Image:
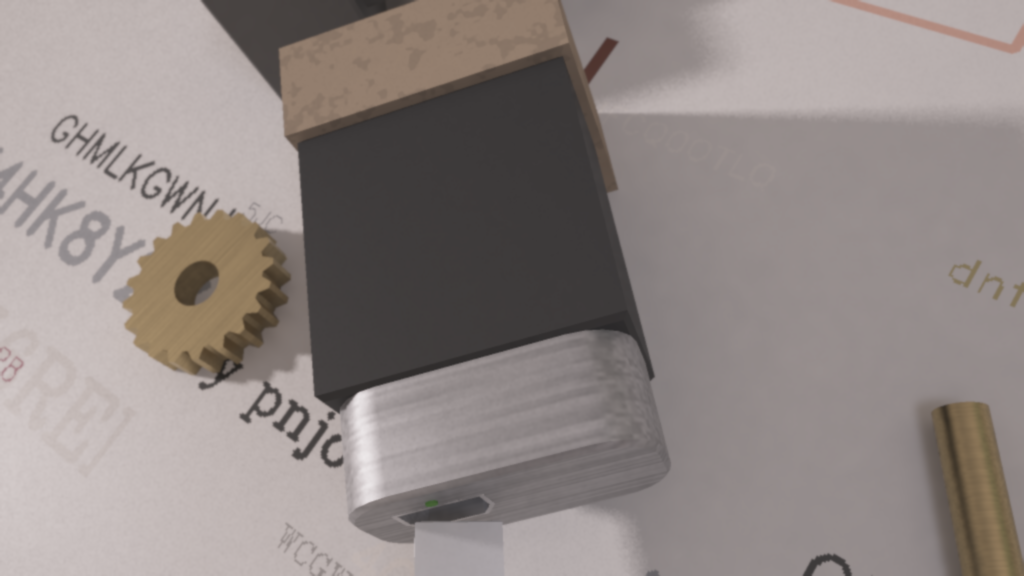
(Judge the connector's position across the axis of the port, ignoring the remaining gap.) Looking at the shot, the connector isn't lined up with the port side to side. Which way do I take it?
Left

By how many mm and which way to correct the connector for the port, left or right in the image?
1.2 mm left

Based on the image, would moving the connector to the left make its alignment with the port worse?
No

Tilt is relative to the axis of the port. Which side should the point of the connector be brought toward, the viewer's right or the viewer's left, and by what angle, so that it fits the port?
The viewer's left, 7°

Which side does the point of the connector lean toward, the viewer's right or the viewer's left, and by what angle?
The viewer's right, 7°
